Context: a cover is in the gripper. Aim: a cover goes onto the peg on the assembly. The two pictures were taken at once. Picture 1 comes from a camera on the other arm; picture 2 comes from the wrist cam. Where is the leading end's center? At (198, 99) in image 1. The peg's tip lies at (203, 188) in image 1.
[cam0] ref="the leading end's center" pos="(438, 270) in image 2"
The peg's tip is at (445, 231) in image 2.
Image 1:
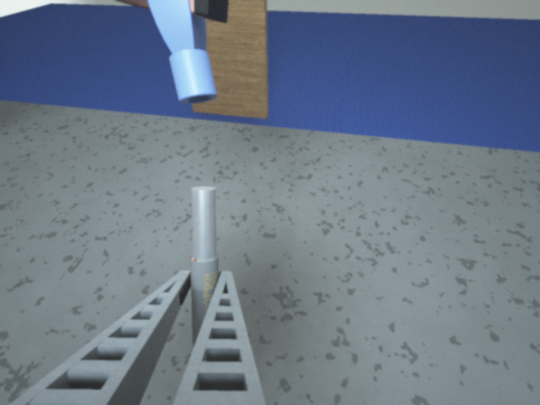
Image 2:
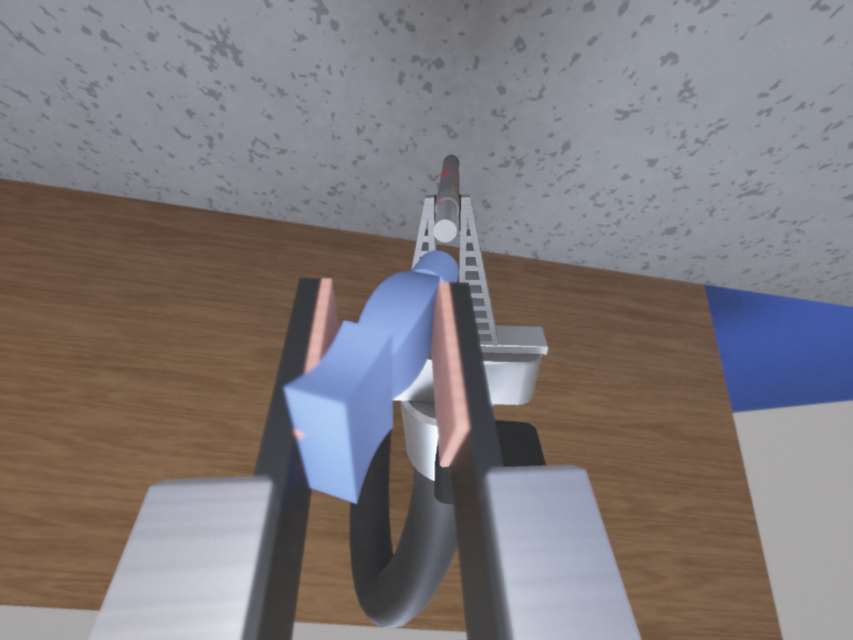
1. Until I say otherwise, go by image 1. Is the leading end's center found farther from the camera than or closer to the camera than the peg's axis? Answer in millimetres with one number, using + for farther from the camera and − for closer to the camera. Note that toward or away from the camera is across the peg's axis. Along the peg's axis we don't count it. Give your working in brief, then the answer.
Image 1: leading end at (198, 99), peg at (203, 188)
Image 2: leading end at (438, 270), peg at (445, 231)
Let g be the gap along the axis, d the offset away from image 1's camera, and s the offset to the right in image 1
s ≈ -1.2 mm
In image 1 it looks 30.0 mm out along the axis: 0.99 g + 0.16 d = 30.0
In image 2 it looks 11.4 mm out along the axis: 0.35 g - 0.89 d - 0.29 s = 11.4
Solving: g = 30.4 mm, d = -0.5 mm
Answer: -0.5

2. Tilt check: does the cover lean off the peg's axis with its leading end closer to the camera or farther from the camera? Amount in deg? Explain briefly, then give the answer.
If it were straight, the cover would be seen about 98° from end-on
It's seen about 102° from end-on
Its rear end leans 102 - 98 = 4° farther from the camera, so its leading end points closer to the camera
Answer: closer, 4°

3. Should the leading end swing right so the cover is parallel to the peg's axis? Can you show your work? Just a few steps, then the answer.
Leading end at (198, 99)
20 mm back along its center line: (184, 35)
If it were straight, that would be at (197, 34)
The difference has a component of 13.1 px left
At about 3.24 px/mm, that's 13.1 / 3.24 = 4.0 mm
Its rear end leans asin(4.0 / 20) = 12° that way, so its leading end points right
Answer: no
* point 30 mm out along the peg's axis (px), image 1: (202, 101)
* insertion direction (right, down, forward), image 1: [-0.04, 0.98, 0.21]
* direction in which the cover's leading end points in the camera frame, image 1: [0.18, 0.97, 0.18]
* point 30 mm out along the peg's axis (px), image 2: (441, 267)
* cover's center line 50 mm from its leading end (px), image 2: (367, 383)
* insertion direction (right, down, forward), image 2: [0.08, -0.57, 0.82]
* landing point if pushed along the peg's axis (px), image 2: (442, 233)
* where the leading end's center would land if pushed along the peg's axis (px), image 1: (200, 188)
